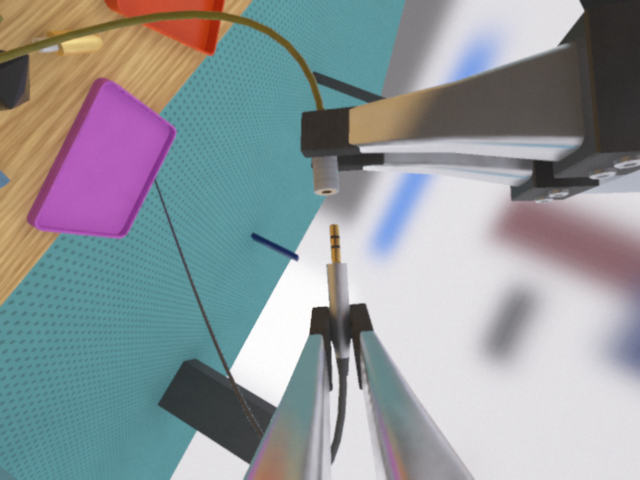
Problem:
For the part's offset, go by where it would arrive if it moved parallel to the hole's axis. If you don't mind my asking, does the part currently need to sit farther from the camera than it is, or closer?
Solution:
closer

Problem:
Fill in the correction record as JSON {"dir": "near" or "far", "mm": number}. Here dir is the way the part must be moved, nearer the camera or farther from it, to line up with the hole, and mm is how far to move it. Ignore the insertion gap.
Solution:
{"dir": "near", "mm": 6}

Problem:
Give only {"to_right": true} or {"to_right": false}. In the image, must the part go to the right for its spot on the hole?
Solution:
{"to_right": false}

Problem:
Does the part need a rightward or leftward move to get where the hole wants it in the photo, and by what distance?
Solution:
Leftward, 2 mm
